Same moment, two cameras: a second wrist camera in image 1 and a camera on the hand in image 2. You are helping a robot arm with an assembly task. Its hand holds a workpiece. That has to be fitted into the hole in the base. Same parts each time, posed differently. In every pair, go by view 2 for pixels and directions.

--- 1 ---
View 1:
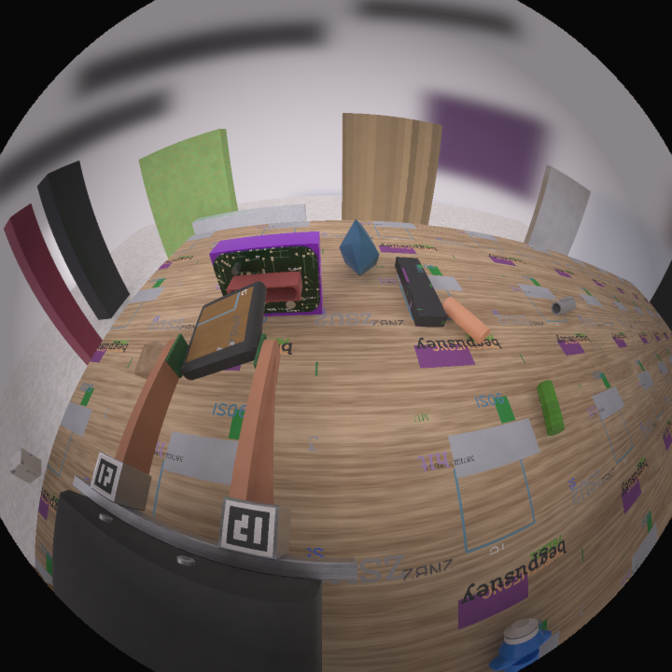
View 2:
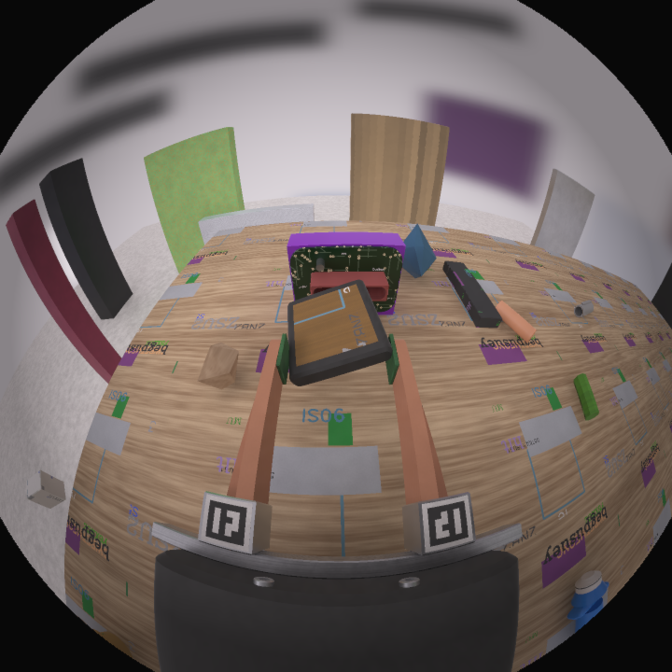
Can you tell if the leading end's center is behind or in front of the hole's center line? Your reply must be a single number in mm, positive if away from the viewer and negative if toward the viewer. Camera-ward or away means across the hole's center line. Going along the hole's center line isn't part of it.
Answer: -8.7

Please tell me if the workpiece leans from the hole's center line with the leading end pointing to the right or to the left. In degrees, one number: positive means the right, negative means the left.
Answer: -7

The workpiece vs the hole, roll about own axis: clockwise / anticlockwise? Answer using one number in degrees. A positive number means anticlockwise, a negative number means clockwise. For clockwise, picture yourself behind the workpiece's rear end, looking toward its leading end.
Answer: 16

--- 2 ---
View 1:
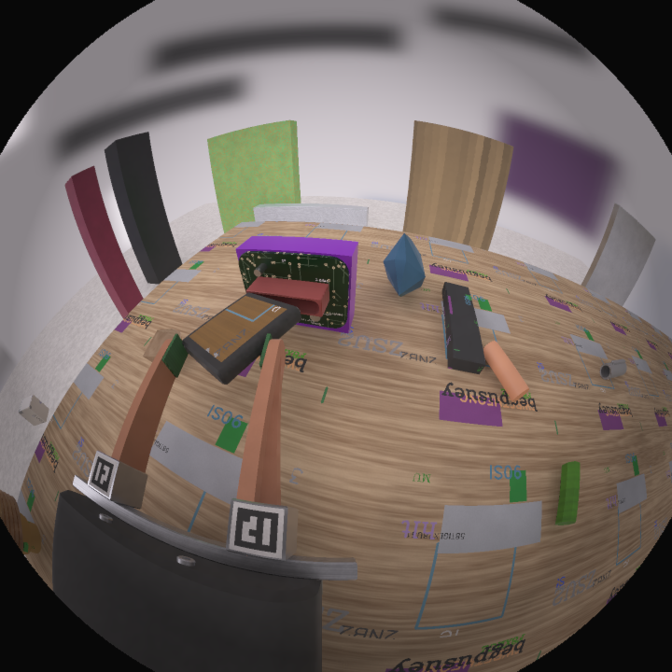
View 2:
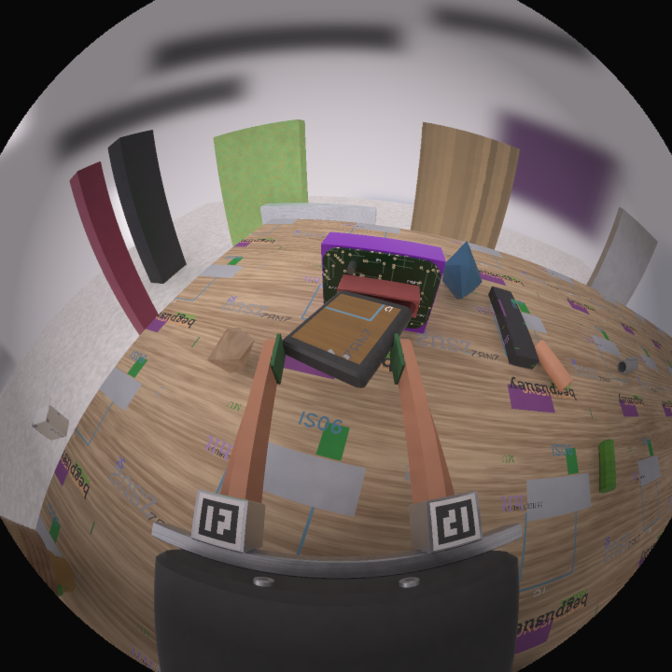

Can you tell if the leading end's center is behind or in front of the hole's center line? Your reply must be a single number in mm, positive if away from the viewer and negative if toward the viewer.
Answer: -4.7

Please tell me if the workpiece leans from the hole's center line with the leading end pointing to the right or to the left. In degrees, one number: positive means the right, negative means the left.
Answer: 21

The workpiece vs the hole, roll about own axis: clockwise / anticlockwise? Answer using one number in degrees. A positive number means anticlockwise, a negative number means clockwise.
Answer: 8

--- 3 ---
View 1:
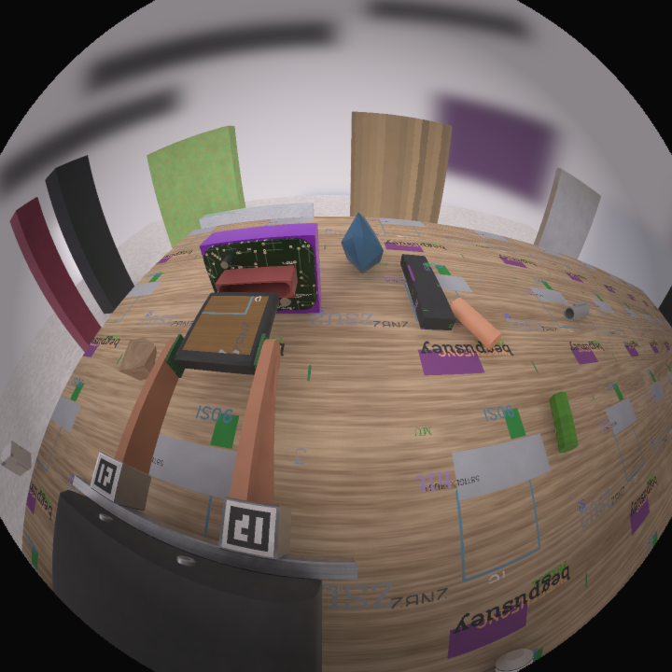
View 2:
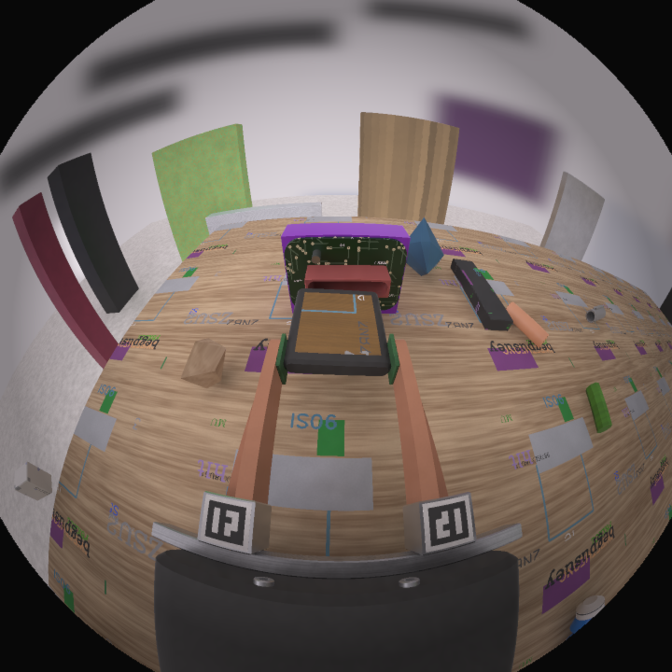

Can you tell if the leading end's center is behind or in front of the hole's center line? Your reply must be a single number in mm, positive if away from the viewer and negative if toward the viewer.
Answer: 1.7

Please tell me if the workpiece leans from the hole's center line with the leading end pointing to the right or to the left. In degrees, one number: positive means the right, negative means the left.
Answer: 0

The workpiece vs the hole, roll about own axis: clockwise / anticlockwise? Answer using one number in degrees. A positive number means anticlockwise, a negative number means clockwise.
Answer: -3

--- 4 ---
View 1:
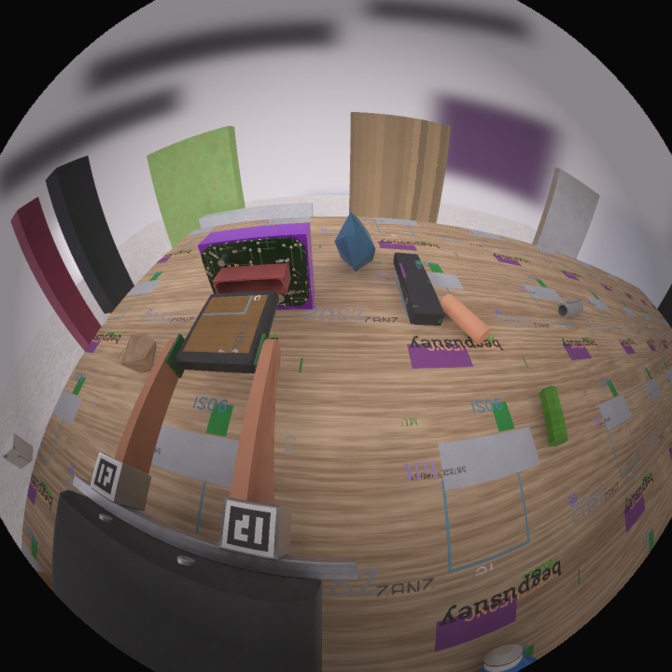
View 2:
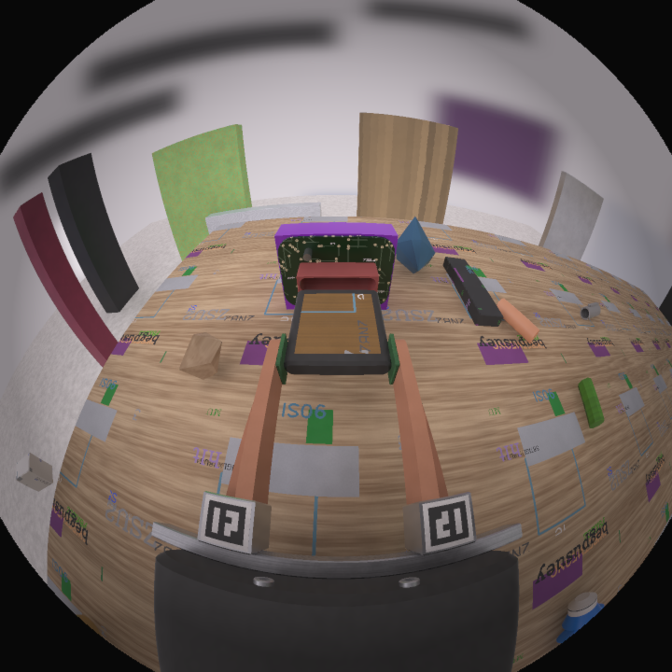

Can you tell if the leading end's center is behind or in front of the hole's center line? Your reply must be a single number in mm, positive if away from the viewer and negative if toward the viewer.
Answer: 0.0

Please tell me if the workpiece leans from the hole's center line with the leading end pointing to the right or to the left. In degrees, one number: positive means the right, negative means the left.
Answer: 0

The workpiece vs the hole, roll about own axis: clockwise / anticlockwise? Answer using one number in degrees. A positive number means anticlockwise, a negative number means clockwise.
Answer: 0

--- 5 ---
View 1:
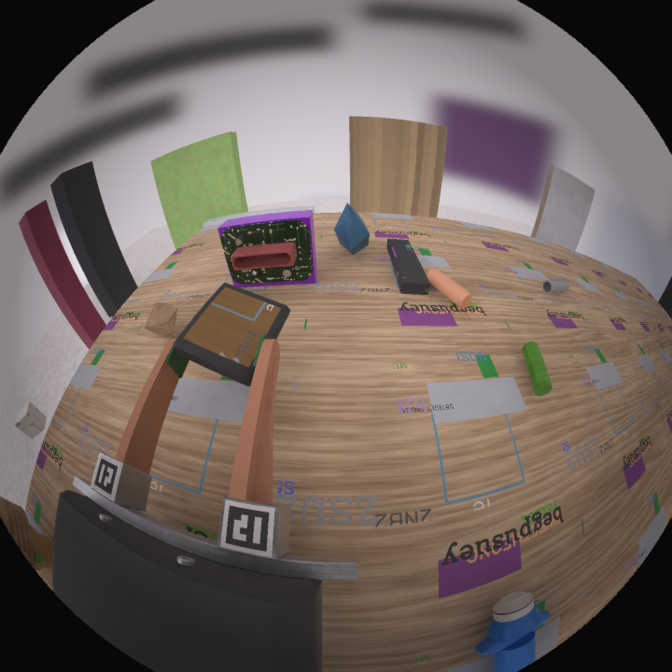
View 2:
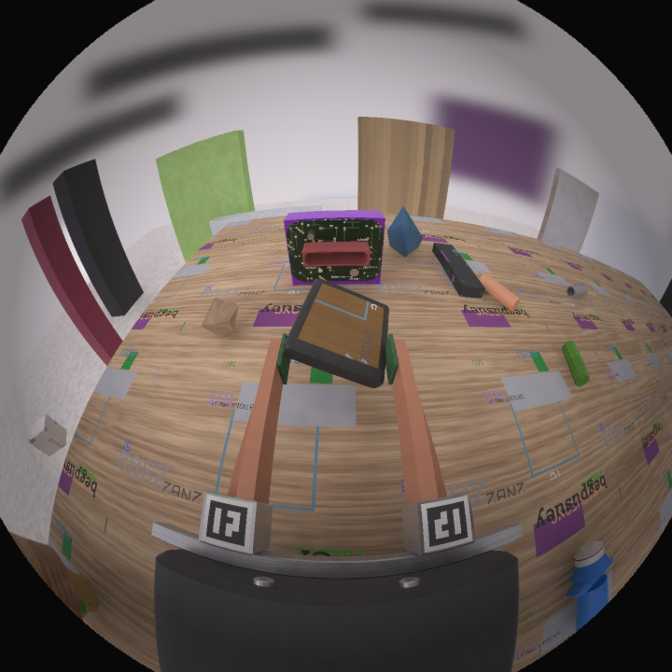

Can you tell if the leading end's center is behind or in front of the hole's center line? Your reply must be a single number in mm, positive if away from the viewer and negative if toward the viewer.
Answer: 0.6

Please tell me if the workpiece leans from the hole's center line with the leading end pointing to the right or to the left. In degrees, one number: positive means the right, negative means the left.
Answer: 11

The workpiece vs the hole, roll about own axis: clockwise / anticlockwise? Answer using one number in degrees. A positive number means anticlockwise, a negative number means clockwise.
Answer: -20
